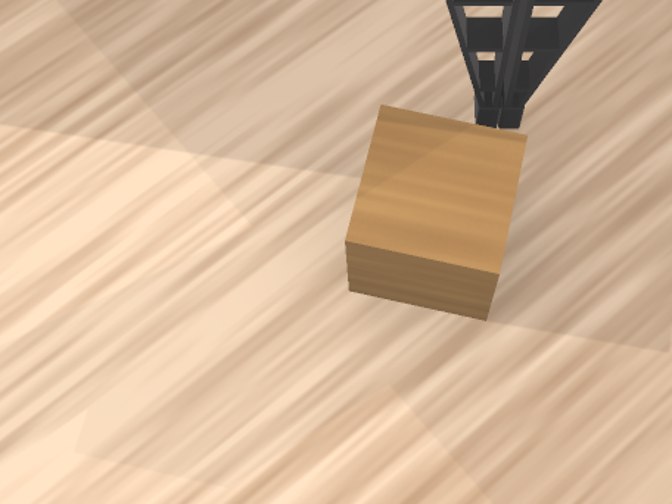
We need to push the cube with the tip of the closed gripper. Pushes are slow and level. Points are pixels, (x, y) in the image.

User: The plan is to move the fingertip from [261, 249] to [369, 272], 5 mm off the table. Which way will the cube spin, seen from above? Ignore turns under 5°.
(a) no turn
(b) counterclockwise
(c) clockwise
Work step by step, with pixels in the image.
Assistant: In the image, it goes mostly right.
The center of mass is at [435, 215]. Projected to the push's height, it's at [432, 236].
The push's line passes below the center of mass.
Pushing right, below the center of mass, turns it counterclockwise.
Answer: b
